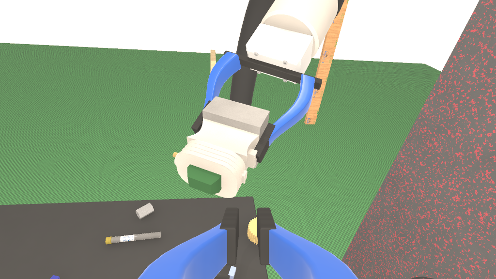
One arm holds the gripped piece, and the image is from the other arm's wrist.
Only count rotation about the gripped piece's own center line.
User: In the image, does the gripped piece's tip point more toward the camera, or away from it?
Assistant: Toward
